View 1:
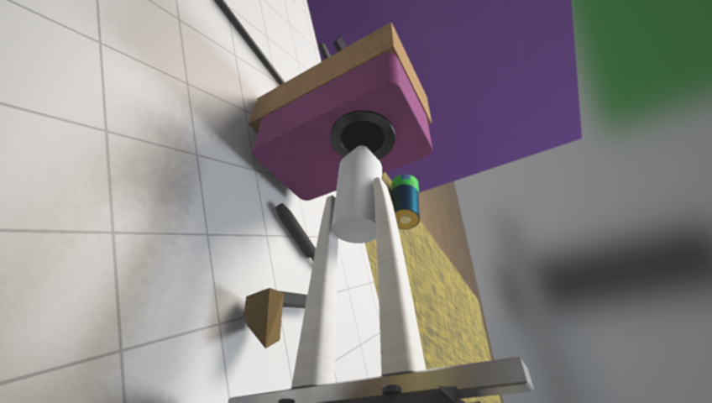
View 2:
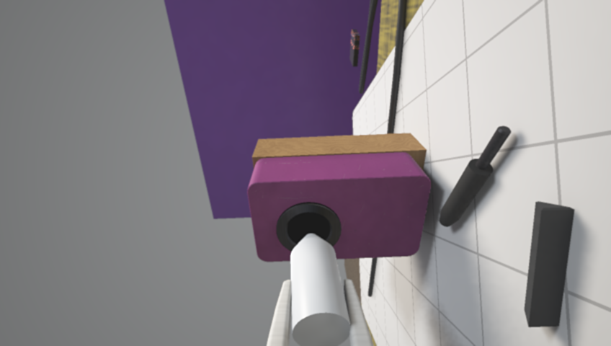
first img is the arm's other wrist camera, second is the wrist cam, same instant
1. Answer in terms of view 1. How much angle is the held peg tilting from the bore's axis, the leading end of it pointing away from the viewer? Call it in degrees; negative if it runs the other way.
-1
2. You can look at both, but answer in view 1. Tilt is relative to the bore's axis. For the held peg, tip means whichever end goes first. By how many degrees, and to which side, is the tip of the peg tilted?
2° to the right
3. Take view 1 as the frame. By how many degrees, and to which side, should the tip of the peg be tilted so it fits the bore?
2° to the left
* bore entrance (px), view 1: [362, 139]
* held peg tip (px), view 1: [361, 150]
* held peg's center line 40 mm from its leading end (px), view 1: [357, 213]
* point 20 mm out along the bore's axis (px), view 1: [362, 166]
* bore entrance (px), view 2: [308, 231]
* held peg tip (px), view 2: [311, 238]
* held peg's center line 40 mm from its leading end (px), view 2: [319, 309]
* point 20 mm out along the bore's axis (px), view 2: [309, 259]
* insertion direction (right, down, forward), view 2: [-0.01, -0.47, 0.88]
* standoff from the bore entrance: 7 mm
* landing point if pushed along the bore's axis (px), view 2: [310, 229]
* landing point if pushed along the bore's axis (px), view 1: [361, 141]
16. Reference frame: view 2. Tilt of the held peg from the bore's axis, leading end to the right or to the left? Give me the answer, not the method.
left
